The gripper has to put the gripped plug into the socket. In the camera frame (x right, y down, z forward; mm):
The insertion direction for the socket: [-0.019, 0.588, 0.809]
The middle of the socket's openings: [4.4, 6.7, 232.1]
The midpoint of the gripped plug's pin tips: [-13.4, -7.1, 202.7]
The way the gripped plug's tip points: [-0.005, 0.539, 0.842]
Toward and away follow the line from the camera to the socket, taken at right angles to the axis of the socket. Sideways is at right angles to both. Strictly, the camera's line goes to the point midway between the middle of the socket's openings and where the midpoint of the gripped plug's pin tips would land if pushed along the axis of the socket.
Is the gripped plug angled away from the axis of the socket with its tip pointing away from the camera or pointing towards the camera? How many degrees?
away, 3 degrees
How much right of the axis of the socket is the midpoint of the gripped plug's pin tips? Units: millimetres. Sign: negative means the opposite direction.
-18.5
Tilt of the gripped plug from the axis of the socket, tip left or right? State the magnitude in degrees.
right, 1 degree
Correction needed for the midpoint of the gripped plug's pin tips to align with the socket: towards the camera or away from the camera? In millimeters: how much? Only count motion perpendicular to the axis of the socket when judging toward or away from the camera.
away, 6.0 mm
